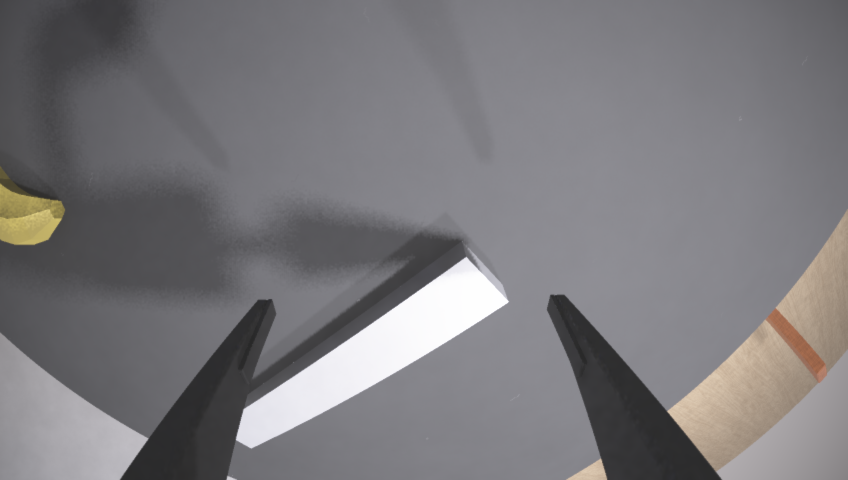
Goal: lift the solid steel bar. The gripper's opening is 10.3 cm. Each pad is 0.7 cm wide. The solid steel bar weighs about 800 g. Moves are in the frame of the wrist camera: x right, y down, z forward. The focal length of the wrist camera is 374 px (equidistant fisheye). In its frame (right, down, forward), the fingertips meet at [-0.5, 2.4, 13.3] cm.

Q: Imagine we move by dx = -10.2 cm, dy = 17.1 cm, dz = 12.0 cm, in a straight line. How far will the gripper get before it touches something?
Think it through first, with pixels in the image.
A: Path of the gripper's tip: [411, 306] to [294, 476]
Height above the table: 4.1 cm to 1.7 cm
Nothing is in the way.
Answer: All the way

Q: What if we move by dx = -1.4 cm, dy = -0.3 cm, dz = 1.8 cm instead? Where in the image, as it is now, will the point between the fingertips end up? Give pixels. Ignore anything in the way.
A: [378, 292]

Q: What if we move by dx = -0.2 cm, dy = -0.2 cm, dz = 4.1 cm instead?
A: [410, 287]

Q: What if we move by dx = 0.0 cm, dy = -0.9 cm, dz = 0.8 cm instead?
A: [412, 279]
